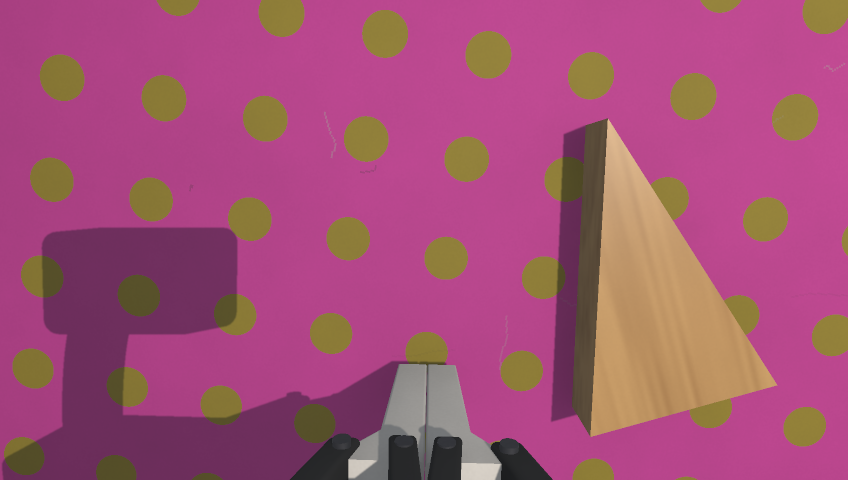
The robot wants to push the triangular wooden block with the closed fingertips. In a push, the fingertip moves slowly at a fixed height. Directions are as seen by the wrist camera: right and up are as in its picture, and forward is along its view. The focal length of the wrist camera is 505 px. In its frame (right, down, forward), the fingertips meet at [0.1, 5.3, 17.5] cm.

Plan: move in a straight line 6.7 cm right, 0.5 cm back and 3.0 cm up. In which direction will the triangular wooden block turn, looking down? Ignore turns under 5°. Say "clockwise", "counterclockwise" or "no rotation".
no rotation

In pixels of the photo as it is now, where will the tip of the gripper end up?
[626, 307]

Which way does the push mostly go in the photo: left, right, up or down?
right

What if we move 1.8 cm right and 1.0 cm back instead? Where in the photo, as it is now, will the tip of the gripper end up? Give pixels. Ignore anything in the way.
[482, 400]
